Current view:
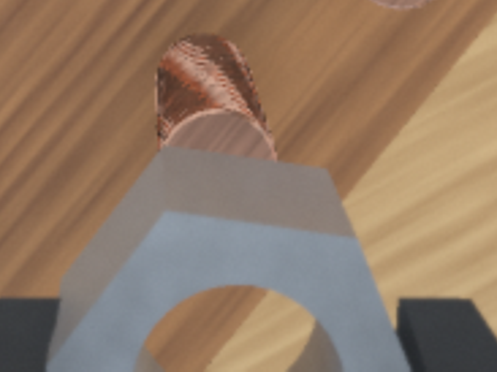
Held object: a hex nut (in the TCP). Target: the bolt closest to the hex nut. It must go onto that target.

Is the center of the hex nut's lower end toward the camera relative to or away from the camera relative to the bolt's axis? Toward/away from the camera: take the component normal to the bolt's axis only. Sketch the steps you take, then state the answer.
Leading end at (225, 299), bolt at (218, 170)
Gap along the axis ≈ 28.6 mm
Pushed straight on, it lands at (203, 139)
Its miss has a component of 33.4 px toward the camera
Scale that way ≈ 10.62 px/mm
Offset = 33.4 / 10.62 = 3.1 mm
Final answer: Toward
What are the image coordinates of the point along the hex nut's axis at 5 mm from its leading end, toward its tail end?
(231, 342)
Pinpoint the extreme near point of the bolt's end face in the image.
(209, 110)
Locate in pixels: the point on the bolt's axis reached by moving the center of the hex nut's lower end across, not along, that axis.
(246, 344)
